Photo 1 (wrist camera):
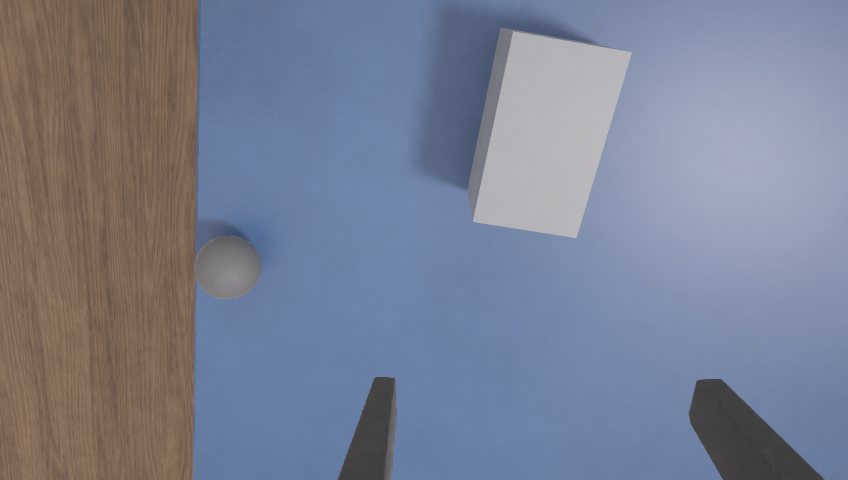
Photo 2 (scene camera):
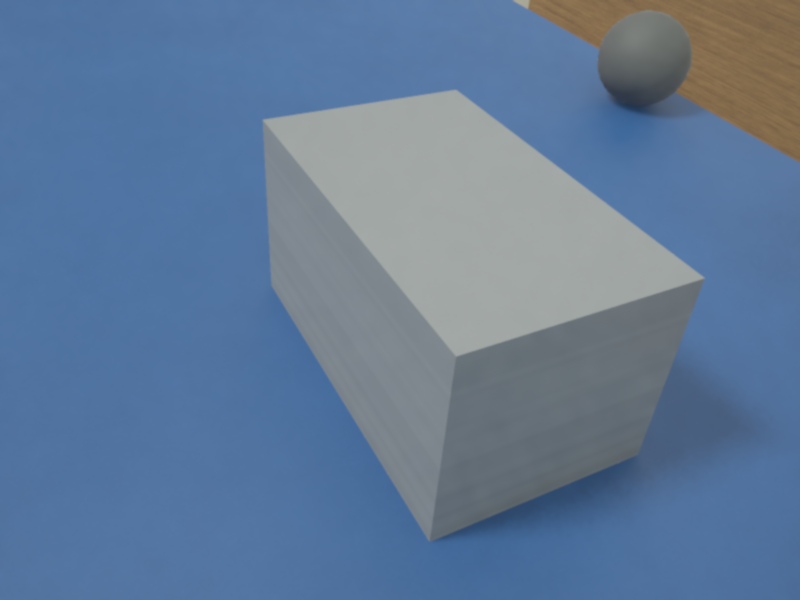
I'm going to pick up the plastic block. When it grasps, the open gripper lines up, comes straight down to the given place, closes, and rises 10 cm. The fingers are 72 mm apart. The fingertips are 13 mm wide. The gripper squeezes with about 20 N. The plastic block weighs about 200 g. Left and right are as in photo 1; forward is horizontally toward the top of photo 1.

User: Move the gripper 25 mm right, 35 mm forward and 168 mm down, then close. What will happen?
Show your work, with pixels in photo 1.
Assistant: Open fingertips: (466, 120) and (609, 119)
Their height above the table: 21 mm
Way in: clear.
The fingers overlap it by 27 mm from their tips.
Width at the pads: 54 mm
Once gripped, the pads press on it about 10° from head-on.
Weight: about 200 g
Center of mass: (537, 131), 6 mm horizontally from the middle of where it's gripped
The pads can hold that.
Answer: It's held firmly, and lifts cleanly.

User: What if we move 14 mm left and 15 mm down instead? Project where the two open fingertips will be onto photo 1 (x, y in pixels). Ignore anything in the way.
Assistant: (348, 359) and (616, 360)
